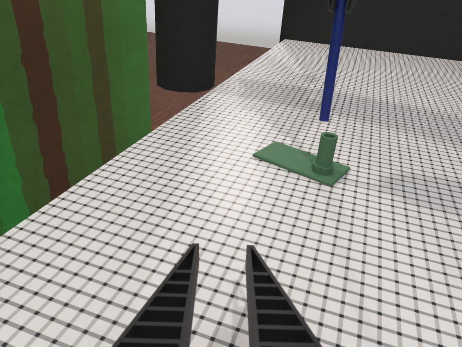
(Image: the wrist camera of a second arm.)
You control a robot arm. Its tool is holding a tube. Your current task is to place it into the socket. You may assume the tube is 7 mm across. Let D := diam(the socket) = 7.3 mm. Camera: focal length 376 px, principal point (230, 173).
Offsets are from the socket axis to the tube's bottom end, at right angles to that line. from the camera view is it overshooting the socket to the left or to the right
to the left
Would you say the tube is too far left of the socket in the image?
Yes
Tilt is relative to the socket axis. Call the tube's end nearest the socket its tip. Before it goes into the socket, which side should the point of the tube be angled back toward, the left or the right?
It should be angled back toward the left.
